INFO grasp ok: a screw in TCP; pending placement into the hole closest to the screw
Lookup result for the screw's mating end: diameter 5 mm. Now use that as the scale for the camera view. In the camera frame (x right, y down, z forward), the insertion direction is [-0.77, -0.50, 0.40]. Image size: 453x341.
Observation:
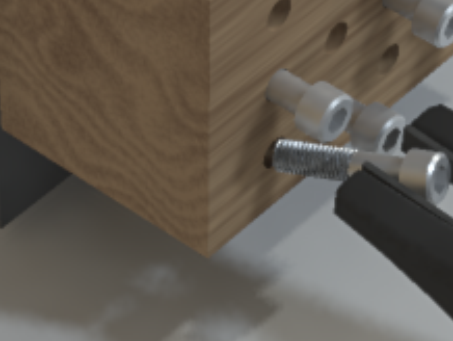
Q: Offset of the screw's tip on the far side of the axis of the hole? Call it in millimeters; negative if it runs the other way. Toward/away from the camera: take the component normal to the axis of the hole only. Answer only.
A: 0
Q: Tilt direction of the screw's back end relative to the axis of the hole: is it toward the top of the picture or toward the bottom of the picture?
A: up
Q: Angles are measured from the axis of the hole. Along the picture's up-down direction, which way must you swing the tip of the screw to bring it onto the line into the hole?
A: Upward
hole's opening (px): [274, 152]
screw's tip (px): [279, 155]
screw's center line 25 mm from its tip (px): [433, 178]
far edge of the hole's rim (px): [281, 156]
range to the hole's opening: 42.5 cm
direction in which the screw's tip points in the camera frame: [-0.88, -0.17, 0.44]
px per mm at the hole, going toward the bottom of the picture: 6.8
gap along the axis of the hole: 1 mm
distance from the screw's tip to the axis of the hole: 0 mm
